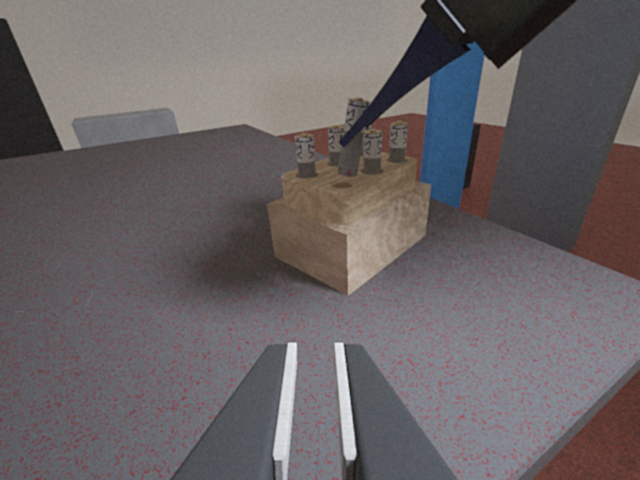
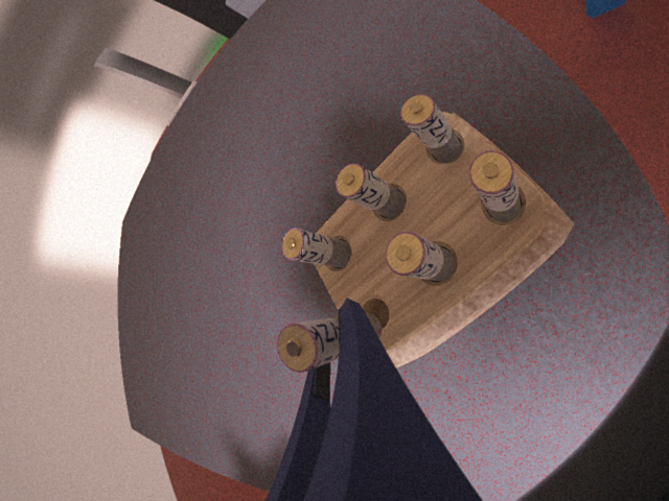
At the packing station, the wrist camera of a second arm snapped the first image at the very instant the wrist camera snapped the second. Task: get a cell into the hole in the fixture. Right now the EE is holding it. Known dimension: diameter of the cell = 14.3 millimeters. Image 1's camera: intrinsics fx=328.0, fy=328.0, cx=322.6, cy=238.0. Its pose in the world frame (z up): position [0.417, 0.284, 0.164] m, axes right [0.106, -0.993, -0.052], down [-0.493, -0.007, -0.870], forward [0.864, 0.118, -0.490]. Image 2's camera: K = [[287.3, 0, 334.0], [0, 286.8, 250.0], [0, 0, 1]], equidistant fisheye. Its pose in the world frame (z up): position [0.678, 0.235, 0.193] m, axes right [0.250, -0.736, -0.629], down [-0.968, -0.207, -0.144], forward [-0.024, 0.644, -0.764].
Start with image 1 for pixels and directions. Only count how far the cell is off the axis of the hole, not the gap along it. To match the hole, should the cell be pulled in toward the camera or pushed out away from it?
Pushed out
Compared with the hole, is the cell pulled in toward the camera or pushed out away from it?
Pulled in
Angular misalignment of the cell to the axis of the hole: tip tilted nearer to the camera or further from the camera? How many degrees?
1° nearer
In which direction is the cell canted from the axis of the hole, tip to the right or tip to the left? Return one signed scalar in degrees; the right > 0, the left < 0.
-10
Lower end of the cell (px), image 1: (347, 173)
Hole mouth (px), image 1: (342, 183)
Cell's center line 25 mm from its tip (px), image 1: (352, 138)
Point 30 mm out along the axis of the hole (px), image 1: (341, 143)
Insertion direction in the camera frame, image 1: [0.05, 0.87, 0.49]
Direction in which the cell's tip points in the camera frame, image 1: [-0.12, 0.87, 0.49]
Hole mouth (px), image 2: (373, 314)
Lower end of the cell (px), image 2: (366, 328)
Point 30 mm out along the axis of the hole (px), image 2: (331, 317)
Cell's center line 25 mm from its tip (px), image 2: (338, 336)
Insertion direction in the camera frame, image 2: [0.63, 0.14, 0.76]
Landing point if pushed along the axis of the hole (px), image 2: (377, 327)
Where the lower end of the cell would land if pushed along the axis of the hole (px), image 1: (347, 186)
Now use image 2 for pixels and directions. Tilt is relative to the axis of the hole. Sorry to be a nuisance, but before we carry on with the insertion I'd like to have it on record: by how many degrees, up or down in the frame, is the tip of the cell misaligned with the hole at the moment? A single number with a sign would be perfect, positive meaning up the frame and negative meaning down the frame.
+3°
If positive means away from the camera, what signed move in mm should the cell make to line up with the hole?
+1.7 mm
